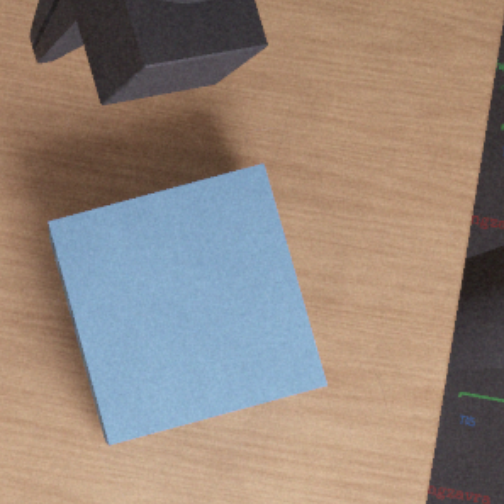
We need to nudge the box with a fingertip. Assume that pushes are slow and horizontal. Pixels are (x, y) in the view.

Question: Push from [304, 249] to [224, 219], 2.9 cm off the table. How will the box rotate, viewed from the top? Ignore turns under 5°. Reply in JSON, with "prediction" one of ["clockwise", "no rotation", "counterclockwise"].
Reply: {"prediction": "counterclockwise"}

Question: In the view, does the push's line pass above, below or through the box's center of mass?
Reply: Above it

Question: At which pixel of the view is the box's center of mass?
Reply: [181, 307]
